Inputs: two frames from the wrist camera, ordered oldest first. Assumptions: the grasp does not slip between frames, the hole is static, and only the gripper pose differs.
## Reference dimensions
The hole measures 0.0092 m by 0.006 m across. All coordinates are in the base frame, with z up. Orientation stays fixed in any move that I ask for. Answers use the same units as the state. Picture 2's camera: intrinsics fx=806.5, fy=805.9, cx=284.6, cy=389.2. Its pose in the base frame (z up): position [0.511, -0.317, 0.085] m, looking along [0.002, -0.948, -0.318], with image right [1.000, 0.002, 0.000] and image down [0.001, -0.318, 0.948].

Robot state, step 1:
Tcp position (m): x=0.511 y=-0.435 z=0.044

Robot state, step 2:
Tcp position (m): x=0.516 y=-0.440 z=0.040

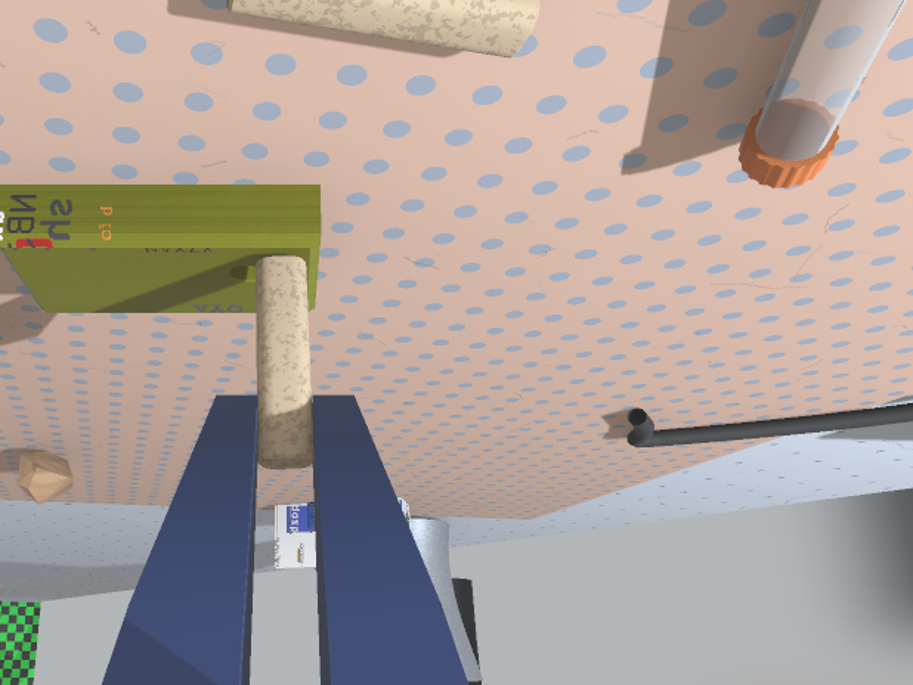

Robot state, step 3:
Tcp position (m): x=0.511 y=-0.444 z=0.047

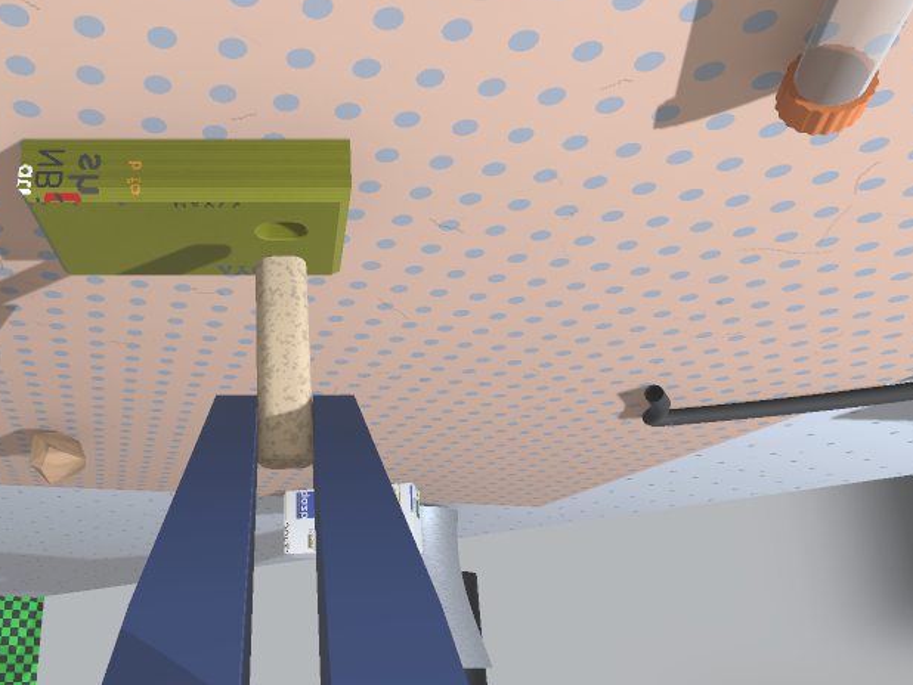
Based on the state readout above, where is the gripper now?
x=0.511 y=-0.444 z=0.047
